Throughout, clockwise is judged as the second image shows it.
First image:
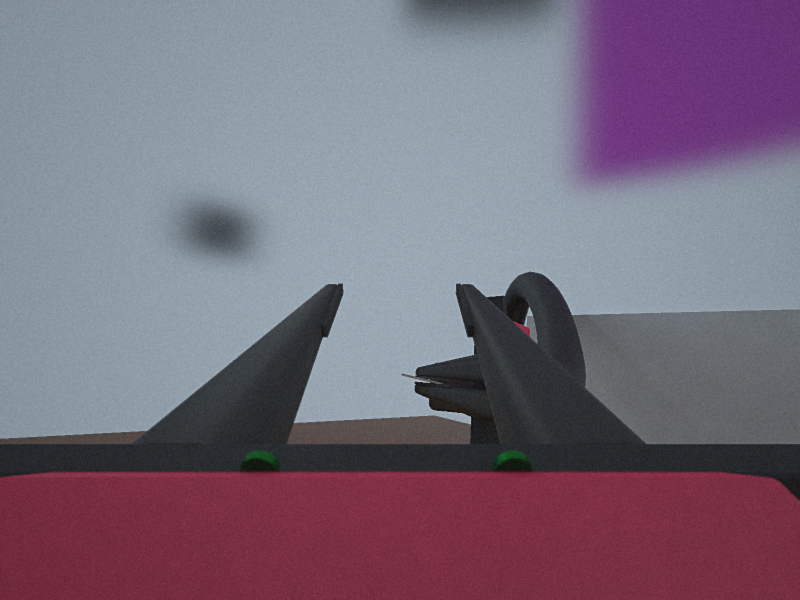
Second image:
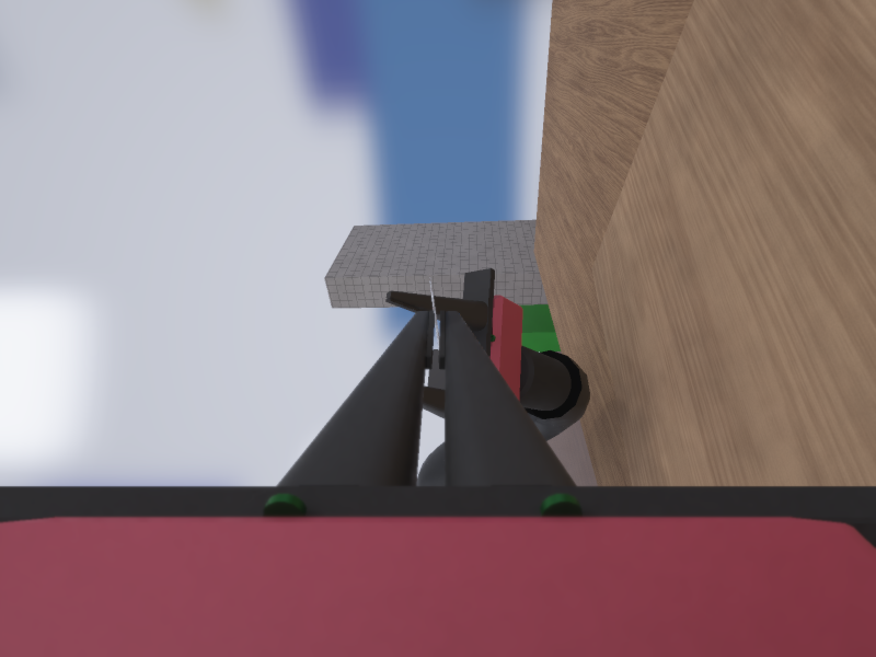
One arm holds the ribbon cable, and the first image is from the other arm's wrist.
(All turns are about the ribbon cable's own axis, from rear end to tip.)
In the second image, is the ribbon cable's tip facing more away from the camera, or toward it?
Away

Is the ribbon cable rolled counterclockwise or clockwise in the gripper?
Counterclockwise
